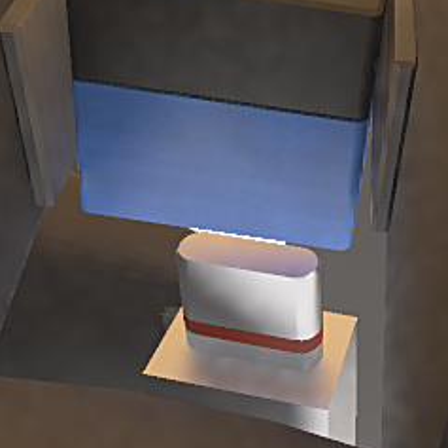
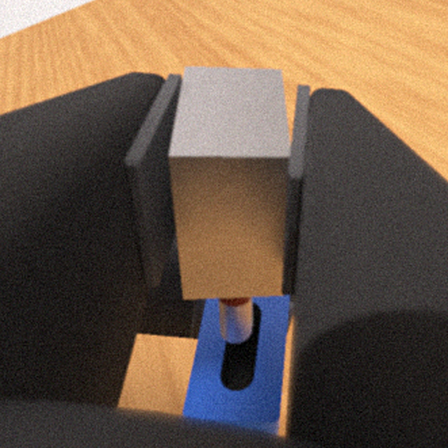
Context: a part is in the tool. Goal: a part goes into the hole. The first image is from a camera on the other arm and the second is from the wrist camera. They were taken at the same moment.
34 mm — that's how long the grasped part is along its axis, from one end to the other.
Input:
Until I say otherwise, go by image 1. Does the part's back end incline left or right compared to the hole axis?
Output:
Right

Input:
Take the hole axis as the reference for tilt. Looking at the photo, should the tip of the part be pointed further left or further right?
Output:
It should be pointed further right.

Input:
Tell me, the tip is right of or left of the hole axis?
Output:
Right

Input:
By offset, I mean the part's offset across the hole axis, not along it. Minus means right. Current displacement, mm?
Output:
-2 mm

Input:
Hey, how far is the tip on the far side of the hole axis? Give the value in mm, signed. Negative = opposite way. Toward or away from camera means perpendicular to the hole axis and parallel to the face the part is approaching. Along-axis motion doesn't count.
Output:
-1

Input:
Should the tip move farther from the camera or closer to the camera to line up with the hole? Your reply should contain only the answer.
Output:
Farther

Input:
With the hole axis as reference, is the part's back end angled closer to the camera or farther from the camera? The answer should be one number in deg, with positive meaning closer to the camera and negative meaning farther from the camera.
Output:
+1.7

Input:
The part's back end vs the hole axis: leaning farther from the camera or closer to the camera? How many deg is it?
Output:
1.7 degrees closer

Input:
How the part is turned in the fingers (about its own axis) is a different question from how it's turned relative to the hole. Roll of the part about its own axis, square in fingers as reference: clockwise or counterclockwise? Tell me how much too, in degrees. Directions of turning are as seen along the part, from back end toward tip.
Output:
7.3 degrees counterclockwise

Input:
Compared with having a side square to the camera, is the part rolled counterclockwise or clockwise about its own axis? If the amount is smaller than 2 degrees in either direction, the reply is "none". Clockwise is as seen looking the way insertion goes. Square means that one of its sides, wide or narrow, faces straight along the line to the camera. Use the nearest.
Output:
Counterclockwise

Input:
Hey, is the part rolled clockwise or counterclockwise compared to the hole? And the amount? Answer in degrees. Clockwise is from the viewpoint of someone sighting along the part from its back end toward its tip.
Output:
7.3 degrees counterclockwise

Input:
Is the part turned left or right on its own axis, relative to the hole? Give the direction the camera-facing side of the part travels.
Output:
Left
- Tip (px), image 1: (247, 254)
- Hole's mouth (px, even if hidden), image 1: (233, 182)
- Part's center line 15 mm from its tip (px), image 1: (255, 358)
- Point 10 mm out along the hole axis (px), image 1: (230, 259)
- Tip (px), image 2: (236, 303)
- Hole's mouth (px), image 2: (241, 343)
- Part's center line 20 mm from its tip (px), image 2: (234, 202)
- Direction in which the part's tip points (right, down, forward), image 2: [-0.10, 0.79, 0.60]
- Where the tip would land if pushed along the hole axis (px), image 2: (237, 331)
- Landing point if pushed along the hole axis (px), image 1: (251, 192)

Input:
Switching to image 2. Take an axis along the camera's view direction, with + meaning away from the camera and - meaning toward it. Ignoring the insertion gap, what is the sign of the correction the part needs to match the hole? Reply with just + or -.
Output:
-

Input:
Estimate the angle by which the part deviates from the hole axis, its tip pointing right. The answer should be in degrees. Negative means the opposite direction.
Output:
-0.4
